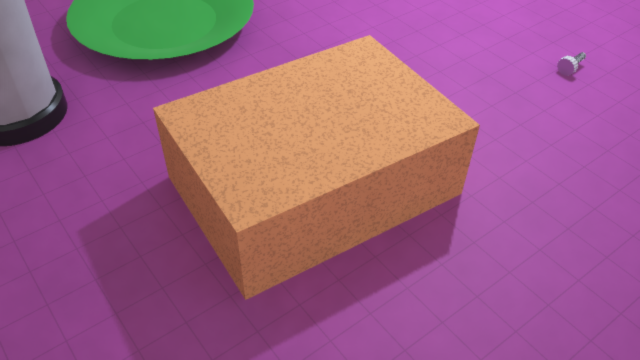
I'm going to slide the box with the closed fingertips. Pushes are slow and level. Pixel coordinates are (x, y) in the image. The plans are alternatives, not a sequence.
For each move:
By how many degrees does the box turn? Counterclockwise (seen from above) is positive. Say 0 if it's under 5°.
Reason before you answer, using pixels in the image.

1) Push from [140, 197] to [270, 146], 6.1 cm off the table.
Center of mass: [314, 152]
The line of the push goes through the center of mass.
That leaves almost no lever to turn it.
Answer: 0

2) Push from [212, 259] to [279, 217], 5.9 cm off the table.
Center of mass: [314, 152]
Looking along the push, its line passes 5.1 cm right of the center of mass.
Pushing on the right turns it counterclockwise.
Answer: 8

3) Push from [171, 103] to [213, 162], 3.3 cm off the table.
Center of mass: [314, 152]
Looking along the push, its line passes 7.2 cm right of the center of mass.
Pushing on the right turns it counterclockwise.
Answer: 16
